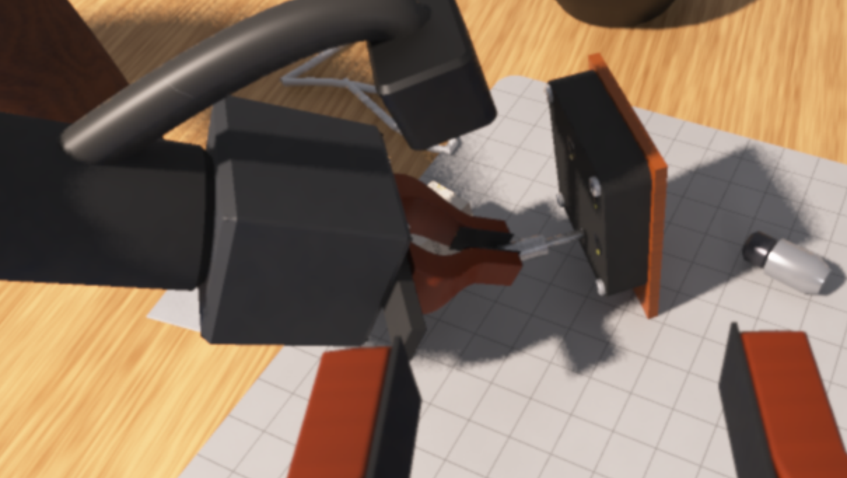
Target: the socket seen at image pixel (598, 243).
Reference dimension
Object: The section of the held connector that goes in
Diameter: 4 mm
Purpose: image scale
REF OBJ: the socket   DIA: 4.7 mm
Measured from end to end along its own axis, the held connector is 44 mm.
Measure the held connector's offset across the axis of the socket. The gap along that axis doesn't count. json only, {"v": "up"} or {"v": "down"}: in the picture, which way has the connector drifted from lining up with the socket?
{"v": "up"}

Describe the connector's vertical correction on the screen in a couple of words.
Move it down

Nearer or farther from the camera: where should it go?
nearer

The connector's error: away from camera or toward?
Away from the camera.
